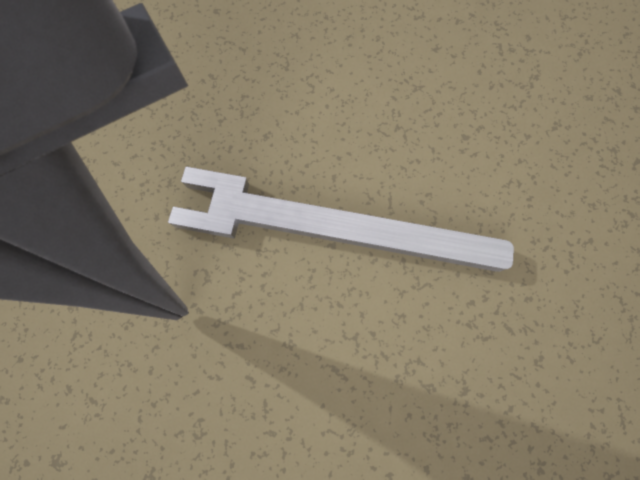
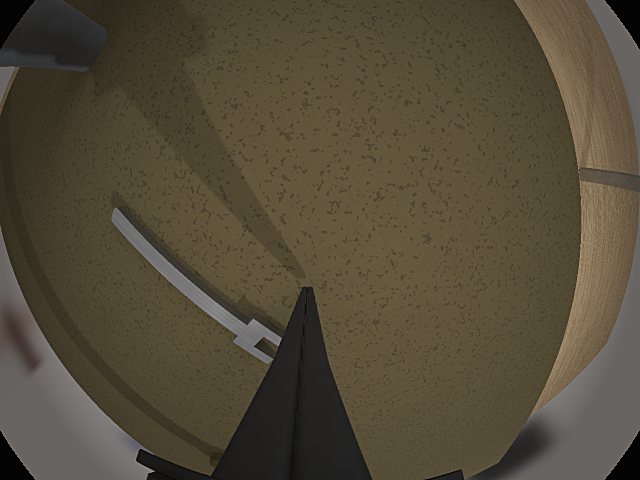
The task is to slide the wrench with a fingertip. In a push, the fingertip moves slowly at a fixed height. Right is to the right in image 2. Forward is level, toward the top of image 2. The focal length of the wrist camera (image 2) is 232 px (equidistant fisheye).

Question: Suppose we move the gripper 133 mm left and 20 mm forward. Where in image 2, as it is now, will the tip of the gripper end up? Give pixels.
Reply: (135, 253)

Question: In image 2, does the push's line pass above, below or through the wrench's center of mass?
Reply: Above it

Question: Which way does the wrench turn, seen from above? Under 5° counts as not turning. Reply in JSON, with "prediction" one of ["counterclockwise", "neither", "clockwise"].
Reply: {"prediction": "counterclockwise"}
